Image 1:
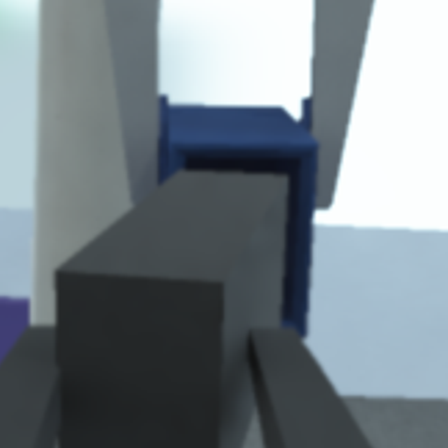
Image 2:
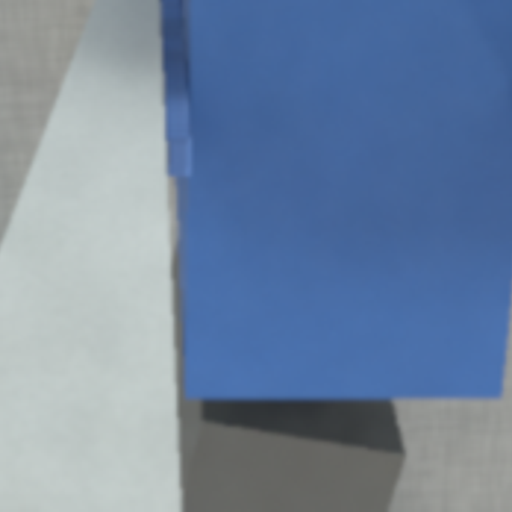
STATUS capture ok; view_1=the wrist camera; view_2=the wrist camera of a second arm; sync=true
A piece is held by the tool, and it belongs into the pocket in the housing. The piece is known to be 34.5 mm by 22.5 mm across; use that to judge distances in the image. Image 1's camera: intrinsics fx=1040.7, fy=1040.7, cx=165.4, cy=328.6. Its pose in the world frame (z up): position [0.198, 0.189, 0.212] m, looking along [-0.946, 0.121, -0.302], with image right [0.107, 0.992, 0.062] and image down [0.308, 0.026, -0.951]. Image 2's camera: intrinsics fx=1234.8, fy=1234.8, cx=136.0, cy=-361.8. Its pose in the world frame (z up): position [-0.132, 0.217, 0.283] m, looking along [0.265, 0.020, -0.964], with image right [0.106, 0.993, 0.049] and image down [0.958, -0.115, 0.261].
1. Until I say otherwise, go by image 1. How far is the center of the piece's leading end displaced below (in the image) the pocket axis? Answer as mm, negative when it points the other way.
0

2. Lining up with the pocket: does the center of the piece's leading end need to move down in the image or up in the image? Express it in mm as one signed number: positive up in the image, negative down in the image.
0

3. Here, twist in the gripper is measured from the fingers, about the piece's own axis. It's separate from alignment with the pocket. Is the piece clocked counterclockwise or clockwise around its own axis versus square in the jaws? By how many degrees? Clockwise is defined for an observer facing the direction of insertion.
0°

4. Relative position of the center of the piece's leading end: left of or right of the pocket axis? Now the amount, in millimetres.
Left, 3 mm

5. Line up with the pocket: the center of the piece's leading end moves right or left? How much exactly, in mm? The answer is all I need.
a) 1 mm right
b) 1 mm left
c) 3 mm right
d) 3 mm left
c

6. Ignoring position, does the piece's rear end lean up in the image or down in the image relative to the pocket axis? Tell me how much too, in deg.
Up, 1°

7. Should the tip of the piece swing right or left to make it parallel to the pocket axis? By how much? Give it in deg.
Left, 12°

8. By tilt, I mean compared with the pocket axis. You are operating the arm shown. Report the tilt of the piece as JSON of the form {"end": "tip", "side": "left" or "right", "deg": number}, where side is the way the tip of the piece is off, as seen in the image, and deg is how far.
{"end": "tip", "side": "right", "deg": 12}
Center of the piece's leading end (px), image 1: [230, 254]
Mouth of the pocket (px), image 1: [240, 243]
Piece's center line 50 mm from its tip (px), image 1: [186, 323]
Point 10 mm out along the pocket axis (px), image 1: [243, 254]
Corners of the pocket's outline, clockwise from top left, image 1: [184, 158], [302, 159], [293, 324], [181, 322]
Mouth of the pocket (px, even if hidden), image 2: [313, 239]
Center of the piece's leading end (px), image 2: [285, 311]
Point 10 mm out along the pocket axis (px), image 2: [310, 307]
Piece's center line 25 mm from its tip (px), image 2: [239, 471]
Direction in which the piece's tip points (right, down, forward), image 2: [0.20, -0.94, -0.26]
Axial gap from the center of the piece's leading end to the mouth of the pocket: 11 mm
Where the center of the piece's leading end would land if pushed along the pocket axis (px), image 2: [288, 239]
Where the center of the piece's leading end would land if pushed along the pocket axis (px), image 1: [227, 242]

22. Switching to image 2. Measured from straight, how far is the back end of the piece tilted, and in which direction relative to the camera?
3°, toward the camera

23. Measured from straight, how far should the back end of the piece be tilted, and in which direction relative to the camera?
3°, away from the camera
